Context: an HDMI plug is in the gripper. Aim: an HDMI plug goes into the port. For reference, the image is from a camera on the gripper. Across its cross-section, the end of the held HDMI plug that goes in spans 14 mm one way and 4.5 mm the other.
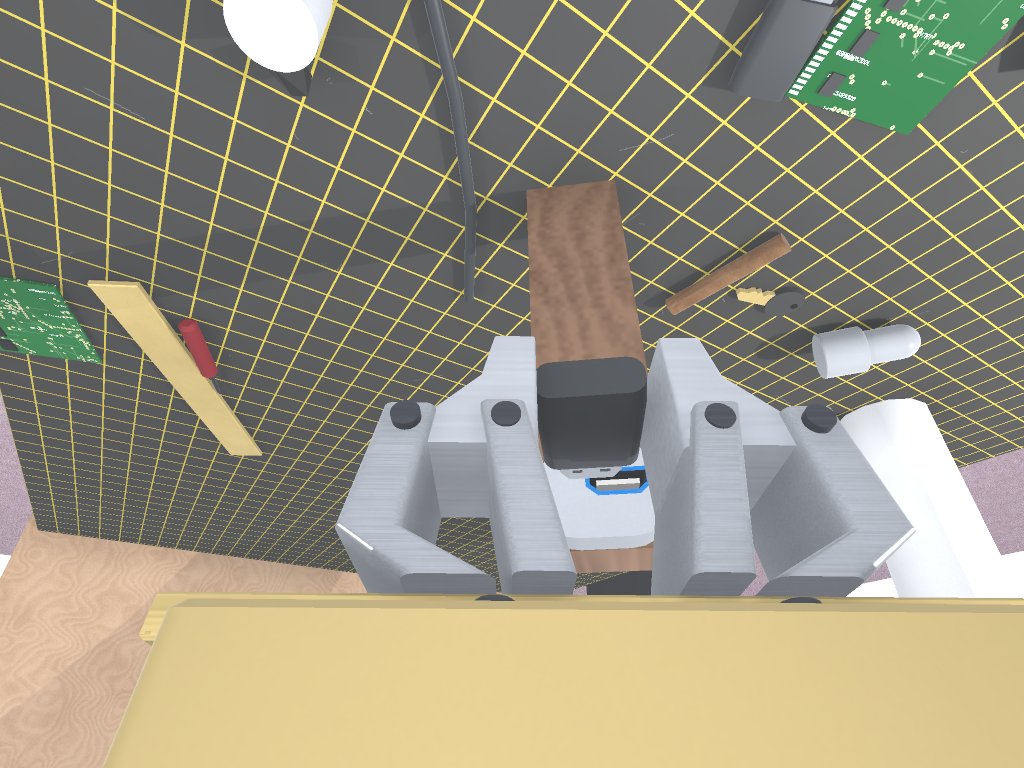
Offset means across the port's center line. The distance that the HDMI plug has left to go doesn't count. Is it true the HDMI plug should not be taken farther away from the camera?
No
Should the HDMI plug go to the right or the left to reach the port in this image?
The right
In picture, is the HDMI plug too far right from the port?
No
